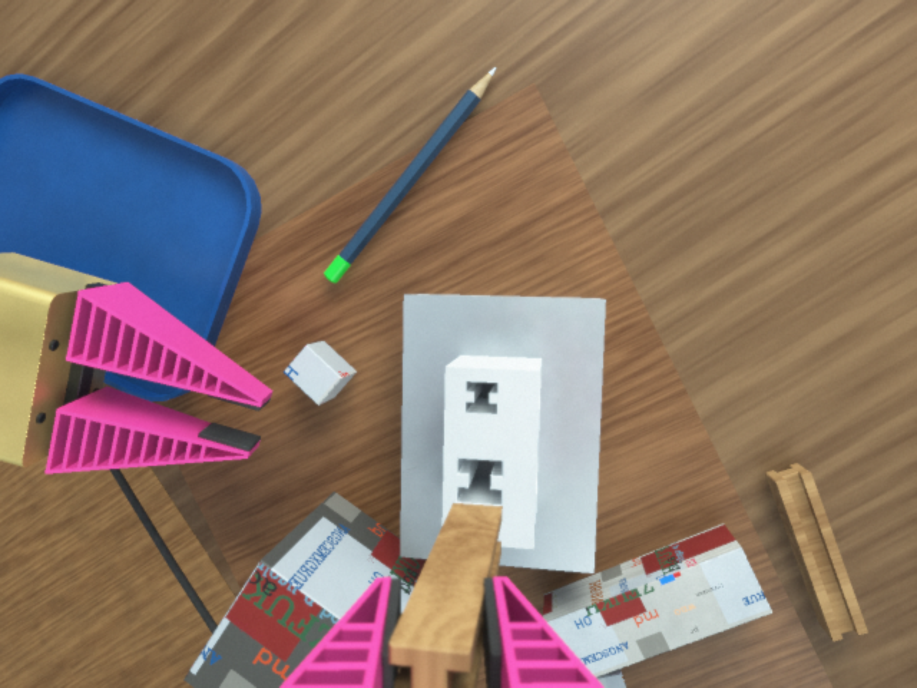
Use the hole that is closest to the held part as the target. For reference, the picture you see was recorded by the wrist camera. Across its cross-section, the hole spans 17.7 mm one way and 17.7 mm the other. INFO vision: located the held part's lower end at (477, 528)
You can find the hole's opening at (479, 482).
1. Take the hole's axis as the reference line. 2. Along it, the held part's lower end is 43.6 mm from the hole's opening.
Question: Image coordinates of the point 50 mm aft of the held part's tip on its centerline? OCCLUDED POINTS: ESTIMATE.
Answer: (453, 603)
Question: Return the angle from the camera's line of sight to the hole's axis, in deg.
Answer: 19 deg
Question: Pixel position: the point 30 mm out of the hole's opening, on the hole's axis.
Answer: (469, 508)
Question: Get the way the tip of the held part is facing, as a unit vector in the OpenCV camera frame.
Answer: [0.15, -0.09, 0.99]
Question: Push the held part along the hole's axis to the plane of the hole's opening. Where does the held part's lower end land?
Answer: (489, 486)
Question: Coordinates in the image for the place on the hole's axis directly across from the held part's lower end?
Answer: (464, 522)
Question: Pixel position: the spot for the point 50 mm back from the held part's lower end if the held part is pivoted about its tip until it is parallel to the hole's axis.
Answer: (453, 603)
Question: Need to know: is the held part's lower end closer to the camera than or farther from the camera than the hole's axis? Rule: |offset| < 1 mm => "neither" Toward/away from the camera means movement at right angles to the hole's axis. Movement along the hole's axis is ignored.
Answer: neither
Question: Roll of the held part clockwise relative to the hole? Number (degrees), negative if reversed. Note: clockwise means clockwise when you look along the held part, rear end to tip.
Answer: 0
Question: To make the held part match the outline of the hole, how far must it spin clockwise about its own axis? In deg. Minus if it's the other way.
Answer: 0
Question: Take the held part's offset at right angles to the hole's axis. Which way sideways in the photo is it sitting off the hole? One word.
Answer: right
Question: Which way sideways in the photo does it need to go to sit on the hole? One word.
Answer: left
